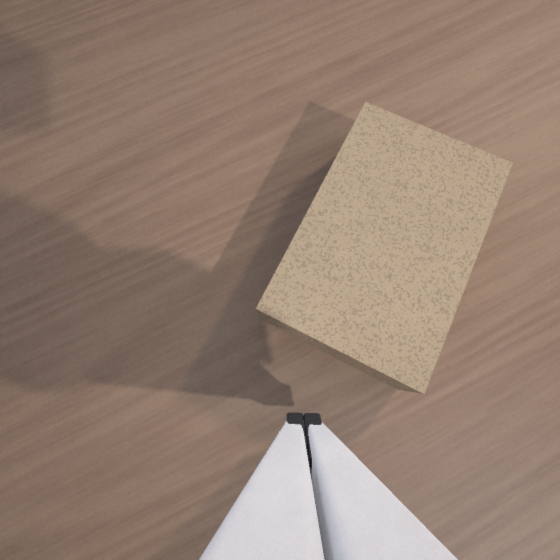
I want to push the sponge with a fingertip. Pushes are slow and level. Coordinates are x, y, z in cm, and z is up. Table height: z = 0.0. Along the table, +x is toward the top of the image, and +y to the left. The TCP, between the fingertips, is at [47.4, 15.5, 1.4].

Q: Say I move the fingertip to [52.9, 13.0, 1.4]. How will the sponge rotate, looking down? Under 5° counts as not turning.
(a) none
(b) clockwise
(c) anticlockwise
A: a
